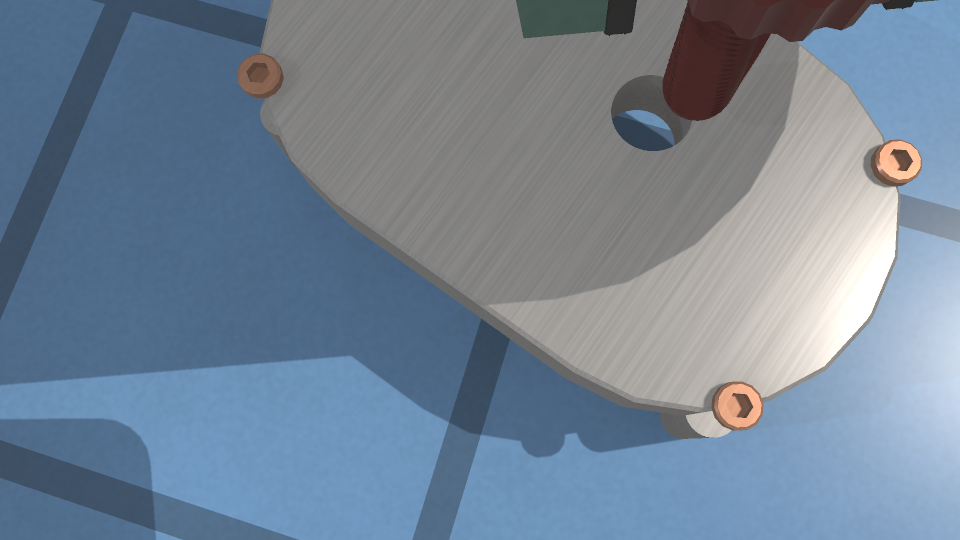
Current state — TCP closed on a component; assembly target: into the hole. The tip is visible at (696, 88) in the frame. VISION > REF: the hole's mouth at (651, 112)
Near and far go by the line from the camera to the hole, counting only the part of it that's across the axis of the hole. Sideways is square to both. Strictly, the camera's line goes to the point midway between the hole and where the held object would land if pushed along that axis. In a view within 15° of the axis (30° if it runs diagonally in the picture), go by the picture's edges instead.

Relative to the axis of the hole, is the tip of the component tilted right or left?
right
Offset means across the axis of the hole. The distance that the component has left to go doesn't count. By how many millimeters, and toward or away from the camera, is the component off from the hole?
1.8 mm away from the camera.
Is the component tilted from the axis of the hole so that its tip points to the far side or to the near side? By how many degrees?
far side, 8°
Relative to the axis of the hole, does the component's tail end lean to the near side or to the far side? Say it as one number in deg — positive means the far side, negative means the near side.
-8
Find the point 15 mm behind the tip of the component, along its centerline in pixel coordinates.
(729, 17)
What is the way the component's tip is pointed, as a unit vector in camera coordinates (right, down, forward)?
[0.12, 0.10, 0.99]
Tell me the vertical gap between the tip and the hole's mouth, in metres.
0.0041 m
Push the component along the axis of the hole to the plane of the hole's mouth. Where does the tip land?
(686, 107)
